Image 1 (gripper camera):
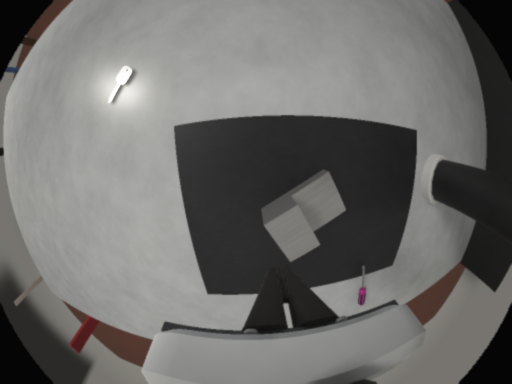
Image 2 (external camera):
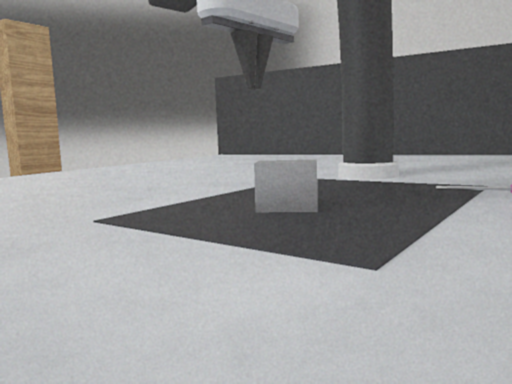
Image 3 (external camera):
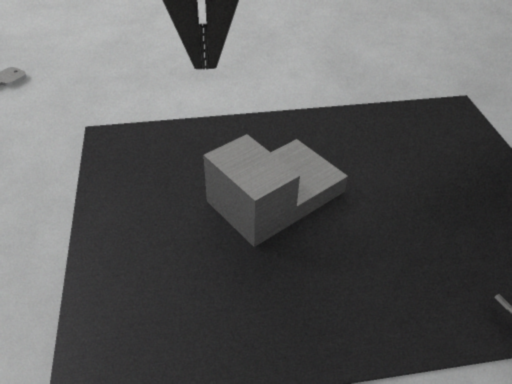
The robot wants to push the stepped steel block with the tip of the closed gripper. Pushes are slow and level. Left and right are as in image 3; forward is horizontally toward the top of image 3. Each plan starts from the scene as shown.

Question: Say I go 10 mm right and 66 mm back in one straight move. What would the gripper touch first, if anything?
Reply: Nothing

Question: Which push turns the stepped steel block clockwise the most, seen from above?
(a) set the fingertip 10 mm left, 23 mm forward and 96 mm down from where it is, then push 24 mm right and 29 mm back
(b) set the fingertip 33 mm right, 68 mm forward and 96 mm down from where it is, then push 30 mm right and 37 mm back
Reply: (b)

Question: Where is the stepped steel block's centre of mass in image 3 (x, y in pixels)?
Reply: [266, 185]
